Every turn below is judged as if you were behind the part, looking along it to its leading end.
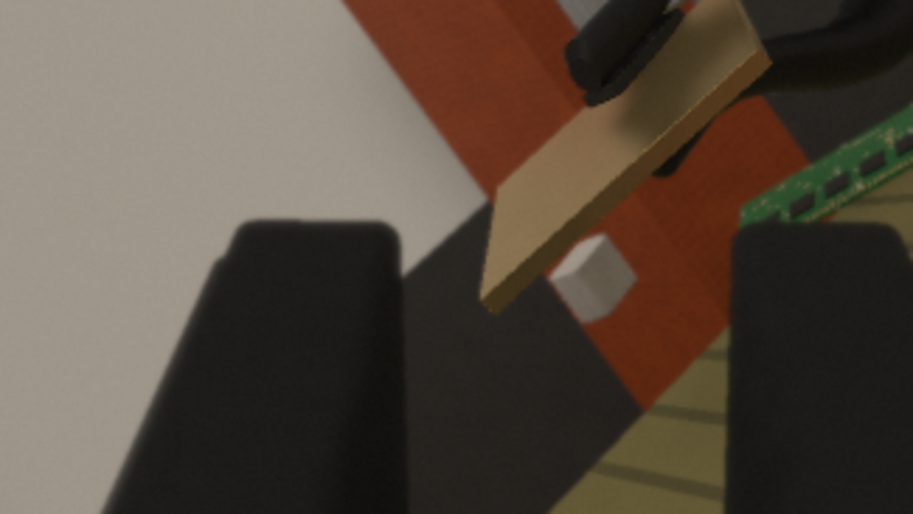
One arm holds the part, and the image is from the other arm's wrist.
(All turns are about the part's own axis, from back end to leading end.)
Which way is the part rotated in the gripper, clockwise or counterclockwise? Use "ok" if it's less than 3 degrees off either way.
clockwise
